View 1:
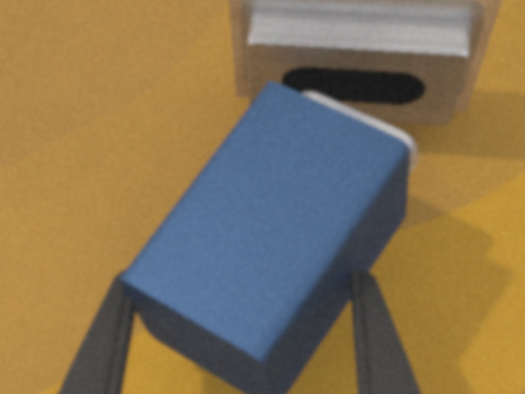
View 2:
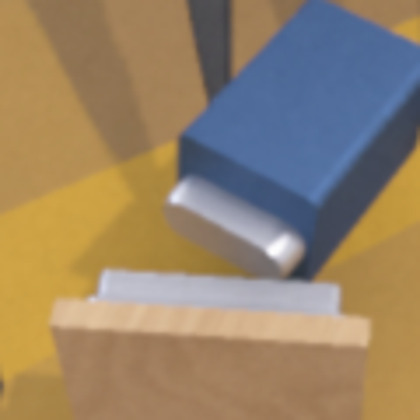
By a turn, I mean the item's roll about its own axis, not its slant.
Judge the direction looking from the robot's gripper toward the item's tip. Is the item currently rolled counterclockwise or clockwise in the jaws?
Counterclockwise
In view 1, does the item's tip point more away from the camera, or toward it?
Away
